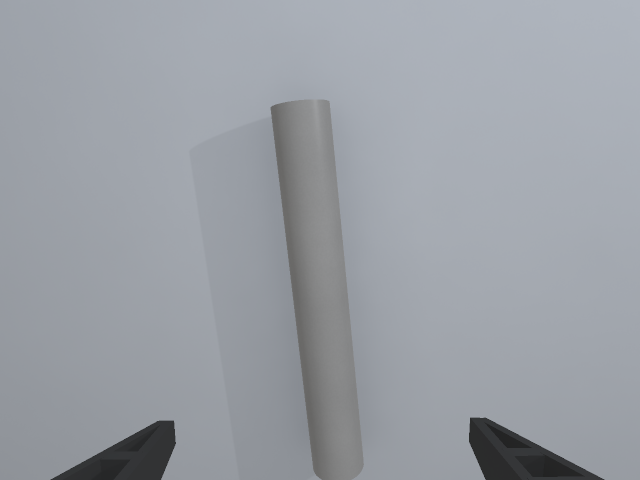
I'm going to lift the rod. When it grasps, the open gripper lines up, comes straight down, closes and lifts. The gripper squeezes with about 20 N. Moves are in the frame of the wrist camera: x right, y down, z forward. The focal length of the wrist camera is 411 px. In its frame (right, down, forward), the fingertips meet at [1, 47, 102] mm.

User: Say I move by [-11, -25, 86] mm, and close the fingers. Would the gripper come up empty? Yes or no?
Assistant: No
